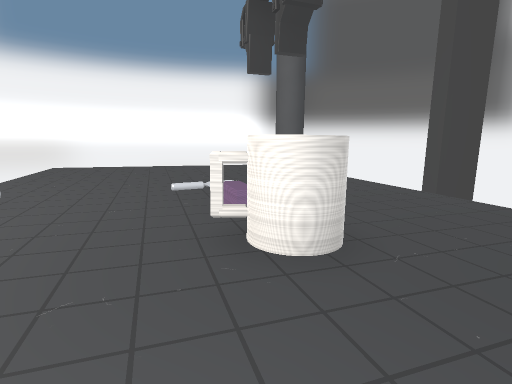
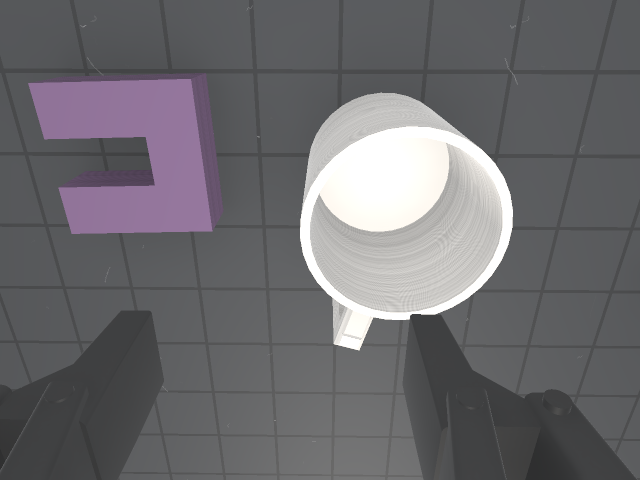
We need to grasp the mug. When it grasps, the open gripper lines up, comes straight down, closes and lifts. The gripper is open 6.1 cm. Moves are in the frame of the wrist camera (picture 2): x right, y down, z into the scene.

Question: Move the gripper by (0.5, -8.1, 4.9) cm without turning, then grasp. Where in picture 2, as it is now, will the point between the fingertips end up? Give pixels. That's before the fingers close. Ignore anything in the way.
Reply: (308, 87)

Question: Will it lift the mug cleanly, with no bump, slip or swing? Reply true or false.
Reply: false

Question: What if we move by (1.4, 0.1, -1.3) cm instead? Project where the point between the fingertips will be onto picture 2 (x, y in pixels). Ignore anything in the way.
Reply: (343, 367)

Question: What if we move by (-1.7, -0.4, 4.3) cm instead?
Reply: (242, 306)

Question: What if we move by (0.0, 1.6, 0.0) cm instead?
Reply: (281, 413)

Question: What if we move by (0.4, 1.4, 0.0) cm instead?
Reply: (296, 408)
